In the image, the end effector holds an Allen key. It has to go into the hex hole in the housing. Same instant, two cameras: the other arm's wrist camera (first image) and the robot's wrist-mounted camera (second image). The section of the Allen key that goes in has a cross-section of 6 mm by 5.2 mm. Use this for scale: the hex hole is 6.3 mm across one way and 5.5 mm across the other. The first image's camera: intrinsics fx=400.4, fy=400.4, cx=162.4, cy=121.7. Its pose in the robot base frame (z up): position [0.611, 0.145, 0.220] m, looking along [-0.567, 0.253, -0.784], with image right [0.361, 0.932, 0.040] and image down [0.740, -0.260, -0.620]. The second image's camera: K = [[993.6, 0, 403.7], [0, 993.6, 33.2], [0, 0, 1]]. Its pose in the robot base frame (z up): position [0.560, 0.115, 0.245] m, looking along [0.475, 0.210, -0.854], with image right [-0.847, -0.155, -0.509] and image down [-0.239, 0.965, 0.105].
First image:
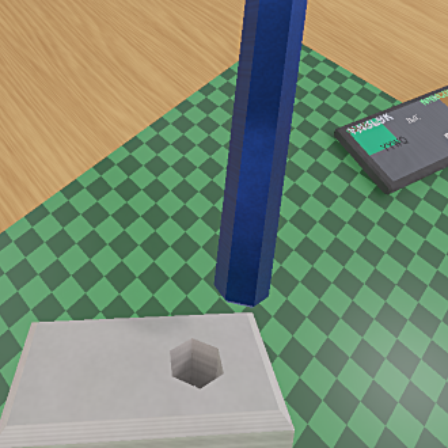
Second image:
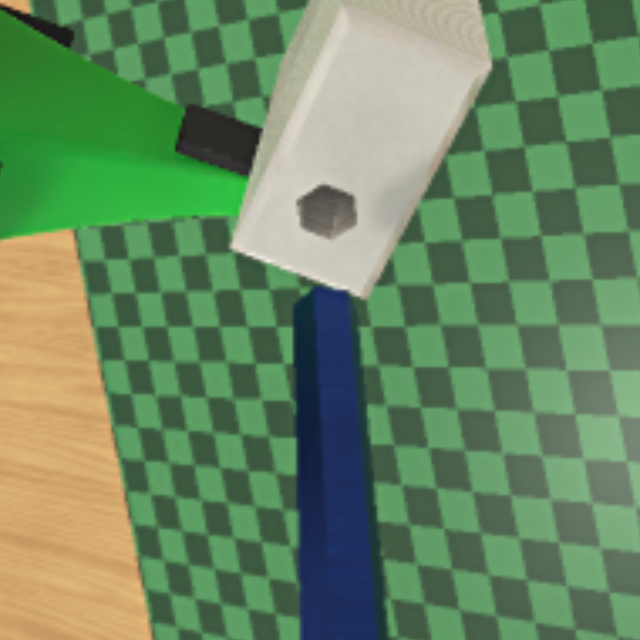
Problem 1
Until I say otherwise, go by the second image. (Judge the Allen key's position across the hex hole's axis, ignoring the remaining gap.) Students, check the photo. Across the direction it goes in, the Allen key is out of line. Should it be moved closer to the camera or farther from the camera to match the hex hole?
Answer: Closer
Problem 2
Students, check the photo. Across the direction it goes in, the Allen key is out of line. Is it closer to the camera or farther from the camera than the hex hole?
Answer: Farther
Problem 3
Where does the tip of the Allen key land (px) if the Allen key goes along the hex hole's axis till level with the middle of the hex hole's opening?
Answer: (329, 262)
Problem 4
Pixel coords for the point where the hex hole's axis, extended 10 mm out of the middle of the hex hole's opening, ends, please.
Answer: (319, 275)
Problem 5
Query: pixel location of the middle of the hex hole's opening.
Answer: (327, 212)
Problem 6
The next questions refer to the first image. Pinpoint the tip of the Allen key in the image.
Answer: (240, 293)
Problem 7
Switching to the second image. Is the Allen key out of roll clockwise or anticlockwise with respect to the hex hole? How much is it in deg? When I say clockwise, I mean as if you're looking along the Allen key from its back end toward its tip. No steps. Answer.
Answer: anticlockwise, 12°
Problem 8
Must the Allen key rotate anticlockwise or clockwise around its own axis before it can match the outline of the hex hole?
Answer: clockwise
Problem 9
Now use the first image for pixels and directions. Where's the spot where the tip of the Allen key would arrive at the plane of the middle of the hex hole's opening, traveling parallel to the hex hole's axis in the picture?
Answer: (237, 341)
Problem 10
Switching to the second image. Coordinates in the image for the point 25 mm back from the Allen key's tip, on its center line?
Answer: (341, 574)
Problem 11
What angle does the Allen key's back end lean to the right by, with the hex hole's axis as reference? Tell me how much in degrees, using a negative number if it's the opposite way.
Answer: 7
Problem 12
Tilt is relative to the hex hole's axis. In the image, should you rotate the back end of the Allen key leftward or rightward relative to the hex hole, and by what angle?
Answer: Leftward, 7°
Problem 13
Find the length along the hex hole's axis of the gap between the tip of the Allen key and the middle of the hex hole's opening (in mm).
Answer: 7 mm
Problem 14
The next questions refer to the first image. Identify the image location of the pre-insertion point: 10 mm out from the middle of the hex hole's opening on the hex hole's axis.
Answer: (198, 285)
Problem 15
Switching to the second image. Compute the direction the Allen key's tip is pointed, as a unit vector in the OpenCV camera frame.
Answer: [-0.11, -0.52, 0.85]
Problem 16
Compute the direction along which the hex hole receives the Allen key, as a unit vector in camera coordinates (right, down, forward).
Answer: [0.00, -0.38, 0.93]
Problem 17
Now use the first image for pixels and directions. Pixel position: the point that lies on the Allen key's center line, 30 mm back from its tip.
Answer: (274, 14)
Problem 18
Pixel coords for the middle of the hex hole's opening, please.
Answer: (195, 361)
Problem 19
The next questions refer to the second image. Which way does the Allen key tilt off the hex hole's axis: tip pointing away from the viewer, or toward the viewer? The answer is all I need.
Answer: toward
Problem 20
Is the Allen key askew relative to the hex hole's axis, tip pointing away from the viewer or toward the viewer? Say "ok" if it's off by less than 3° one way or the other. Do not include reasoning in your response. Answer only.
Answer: toward
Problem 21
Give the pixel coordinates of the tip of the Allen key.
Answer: (325, 305)
